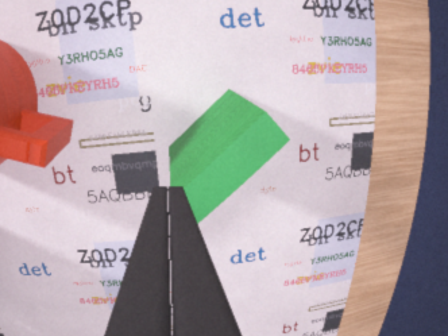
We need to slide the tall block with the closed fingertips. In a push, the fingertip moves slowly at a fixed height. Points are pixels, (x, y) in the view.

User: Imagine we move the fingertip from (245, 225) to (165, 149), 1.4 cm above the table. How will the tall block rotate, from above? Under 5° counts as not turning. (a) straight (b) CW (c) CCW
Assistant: b
